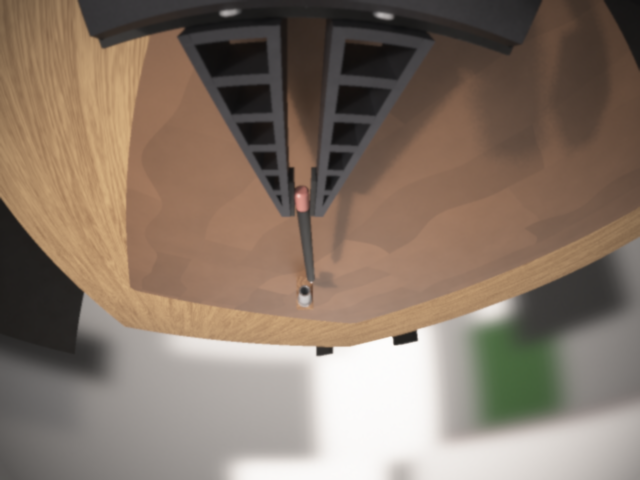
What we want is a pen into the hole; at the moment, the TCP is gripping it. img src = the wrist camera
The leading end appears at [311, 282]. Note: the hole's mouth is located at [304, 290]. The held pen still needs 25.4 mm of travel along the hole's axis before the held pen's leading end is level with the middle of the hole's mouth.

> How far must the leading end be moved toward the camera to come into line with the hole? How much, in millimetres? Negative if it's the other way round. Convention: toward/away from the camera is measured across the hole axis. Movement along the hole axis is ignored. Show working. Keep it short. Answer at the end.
Leading end at [311, 282], hole at [304, 290]
Gap along the axis ≈ 25.4 mm
Pushed straight in, it lands at [311, 291]
Its miss has a component of 0.3 px toward the camera
Scale that way ≈ 0.96 px/mm
Offset = 0.3 / 0.96 = 0.3 mm
So: -0.3
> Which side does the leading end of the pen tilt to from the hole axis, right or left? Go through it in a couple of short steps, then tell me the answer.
Leading end at [311, 282]
50 mm back along its center line: [309, 262]
If it were straight, that would be at [312, 261]
The difference has a component of 3.2 px left
At about 1.34 px/mm, that's 3.2 / 1.34 = 2.4 mm
Its back end leans asin(2.4 / 50) = 3° that way, so its leading end points right
So: Right
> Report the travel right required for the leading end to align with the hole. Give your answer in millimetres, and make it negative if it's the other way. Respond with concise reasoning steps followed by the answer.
Leading end at [311, 282], hole at [304, 290]
Gap along the axis ≈ 25.4 mm
Pushed straight in, it lands at [311, 291]
Its miss has a component of 6.4 px right
Scale that way ≈ 1.01 px/mm
Offset = 6.4 / 1.01 = 6.3 mm
So: -6.3
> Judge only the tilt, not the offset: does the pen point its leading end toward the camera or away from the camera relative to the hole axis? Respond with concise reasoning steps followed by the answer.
If it were straight, the pen would be seen about 19° from end-on
It's seen about 17° from end-on
Its back end leans 19 - 17 = 2° toward the camera, so its leading end points away from the camera
So: Away
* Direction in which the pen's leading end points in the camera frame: [-0.01, 0.43, 0.90]
